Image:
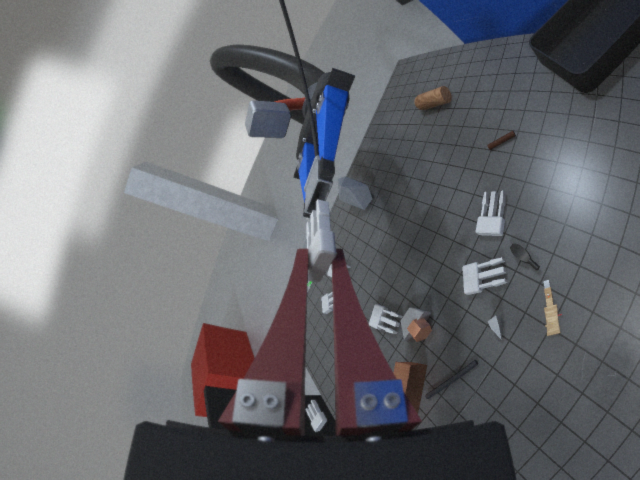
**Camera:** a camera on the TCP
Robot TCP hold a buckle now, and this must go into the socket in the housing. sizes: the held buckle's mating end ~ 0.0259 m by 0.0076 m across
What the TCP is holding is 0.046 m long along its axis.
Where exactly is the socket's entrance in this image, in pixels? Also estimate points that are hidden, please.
x=318, y=198

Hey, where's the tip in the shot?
x=317, y=213

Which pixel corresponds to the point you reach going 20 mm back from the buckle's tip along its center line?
x=318, y=235

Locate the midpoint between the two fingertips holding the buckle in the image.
x=319, y=251

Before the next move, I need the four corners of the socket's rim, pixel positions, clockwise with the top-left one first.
x=318, y=180, x=330, y=184, x=318, y=215, x=306, y=211

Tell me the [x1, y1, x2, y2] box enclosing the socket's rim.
[306, 180, 330, 215]

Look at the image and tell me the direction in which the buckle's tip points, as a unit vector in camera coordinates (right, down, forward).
[-0.03, -0.74, 0.67]

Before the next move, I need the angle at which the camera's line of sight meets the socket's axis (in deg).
34

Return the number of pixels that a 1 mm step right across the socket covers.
1.4

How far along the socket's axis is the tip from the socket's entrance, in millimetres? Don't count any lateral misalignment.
12 mm

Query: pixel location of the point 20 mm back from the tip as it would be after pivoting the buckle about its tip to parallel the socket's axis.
x=317, y=232

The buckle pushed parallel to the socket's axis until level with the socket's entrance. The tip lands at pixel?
x=317, y=203

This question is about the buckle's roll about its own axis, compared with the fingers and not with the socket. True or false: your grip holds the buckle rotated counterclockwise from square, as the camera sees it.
False

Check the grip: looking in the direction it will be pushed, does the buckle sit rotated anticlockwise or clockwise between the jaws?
It sits rotated clockwise between the jaws.

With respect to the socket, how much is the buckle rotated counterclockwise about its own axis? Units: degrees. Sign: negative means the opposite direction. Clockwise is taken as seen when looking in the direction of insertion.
-1

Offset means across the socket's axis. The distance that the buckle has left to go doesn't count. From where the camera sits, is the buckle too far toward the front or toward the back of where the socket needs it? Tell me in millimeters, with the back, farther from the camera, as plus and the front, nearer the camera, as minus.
+4 mm

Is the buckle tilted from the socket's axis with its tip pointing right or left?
left

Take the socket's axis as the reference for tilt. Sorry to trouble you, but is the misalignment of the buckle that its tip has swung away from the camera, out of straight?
No
